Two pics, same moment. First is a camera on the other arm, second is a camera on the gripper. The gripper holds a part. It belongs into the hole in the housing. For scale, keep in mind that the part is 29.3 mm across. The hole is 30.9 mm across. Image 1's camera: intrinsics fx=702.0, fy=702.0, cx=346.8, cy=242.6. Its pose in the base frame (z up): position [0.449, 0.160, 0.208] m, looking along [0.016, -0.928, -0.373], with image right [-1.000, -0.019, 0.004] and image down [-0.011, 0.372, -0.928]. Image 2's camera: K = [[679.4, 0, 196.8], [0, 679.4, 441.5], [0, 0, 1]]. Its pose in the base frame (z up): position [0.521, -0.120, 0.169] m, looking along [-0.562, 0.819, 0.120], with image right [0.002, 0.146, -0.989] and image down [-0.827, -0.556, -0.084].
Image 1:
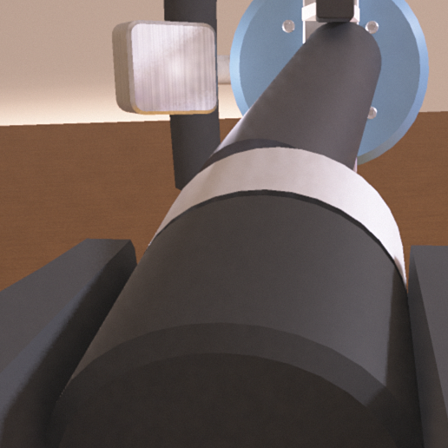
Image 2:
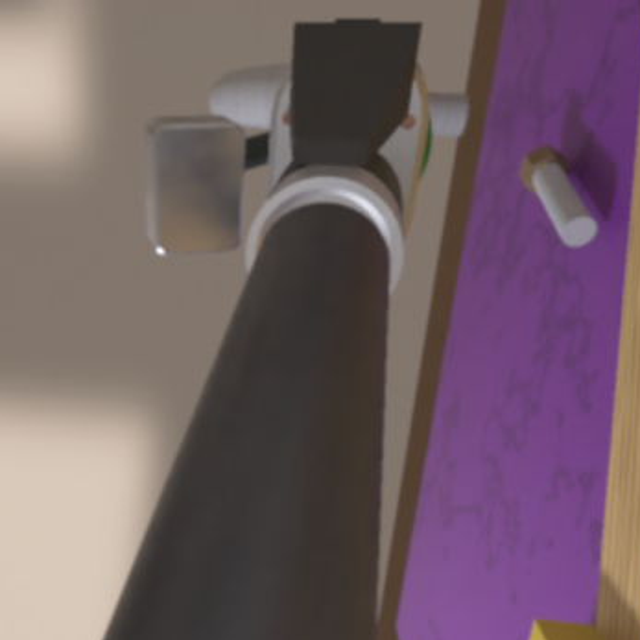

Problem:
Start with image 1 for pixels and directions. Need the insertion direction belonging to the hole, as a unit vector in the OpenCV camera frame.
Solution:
[-0.02, 0.46, -0.89]
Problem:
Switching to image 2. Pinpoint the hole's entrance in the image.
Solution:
[322, 258]
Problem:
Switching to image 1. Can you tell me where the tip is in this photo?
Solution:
[264, 209]
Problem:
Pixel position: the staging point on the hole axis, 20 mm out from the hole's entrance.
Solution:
[293, 211]
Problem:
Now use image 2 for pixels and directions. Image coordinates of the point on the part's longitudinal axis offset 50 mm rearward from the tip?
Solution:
[294, 394]
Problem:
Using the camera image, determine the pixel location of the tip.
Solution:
[322, 267]
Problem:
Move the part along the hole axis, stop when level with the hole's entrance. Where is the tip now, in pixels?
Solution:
[330, 235]
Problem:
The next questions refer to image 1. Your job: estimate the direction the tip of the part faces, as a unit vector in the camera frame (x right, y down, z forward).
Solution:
[-0.11, 0.45, -0.89]
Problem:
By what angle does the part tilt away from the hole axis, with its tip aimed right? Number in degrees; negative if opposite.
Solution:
-5
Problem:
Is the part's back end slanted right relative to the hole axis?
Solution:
Yes
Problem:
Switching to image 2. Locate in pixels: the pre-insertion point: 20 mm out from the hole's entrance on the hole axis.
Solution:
[314, 286]
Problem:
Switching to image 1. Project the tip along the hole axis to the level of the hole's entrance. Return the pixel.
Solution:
[247, 268]
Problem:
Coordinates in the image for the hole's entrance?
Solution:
[282, 261]
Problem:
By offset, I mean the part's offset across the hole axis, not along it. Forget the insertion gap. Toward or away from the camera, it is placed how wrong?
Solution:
Too far away from the camera
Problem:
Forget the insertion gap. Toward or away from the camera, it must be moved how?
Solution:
Toward the camera
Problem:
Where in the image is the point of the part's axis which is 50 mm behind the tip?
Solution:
[305, 131]
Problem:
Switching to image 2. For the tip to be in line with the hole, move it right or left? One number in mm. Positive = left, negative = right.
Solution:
0.5
